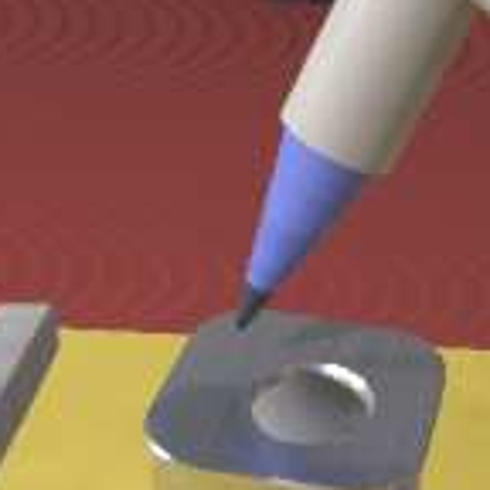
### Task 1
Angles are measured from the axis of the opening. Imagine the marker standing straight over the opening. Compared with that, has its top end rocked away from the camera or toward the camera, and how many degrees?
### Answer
Away from the camera, 6 degrees.
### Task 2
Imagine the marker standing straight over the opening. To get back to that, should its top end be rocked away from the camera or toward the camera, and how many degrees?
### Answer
Toward the camera, 6 degrees.
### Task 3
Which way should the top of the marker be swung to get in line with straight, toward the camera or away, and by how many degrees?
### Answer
Toward the camera, 6°
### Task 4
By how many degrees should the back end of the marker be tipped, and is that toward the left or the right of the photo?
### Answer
26°, toward the left.
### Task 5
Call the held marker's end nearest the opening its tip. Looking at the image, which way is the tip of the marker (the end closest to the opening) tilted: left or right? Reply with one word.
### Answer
left
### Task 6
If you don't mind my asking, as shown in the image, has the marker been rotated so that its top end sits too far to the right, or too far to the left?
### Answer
Its top end sits 26° too far to the right.
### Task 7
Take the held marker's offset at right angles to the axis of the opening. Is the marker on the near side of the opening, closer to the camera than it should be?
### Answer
No
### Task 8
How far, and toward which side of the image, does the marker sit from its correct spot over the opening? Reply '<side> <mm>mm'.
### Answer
left 11mm
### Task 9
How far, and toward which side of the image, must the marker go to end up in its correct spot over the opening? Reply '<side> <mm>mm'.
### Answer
right 11mm
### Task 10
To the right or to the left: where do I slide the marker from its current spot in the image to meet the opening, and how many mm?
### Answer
To the right, 11 mm
